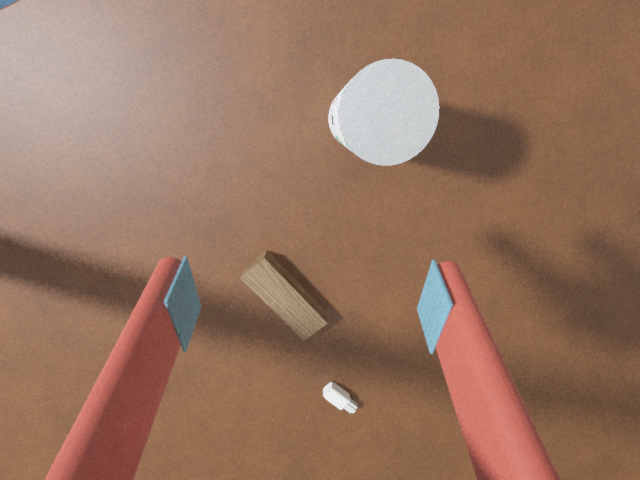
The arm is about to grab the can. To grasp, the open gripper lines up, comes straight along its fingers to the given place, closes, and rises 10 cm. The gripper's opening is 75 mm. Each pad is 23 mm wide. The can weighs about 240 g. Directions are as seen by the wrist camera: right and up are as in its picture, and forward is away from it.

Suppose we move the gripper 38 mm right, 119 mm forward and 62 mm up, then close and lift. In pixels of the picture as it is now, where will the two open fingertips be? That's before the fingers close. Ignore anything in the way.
(315, 167) and (426, 170)

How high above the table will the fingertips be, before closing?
92 mm

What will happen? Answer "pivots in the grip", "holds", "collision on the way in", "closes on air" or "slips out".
slips out
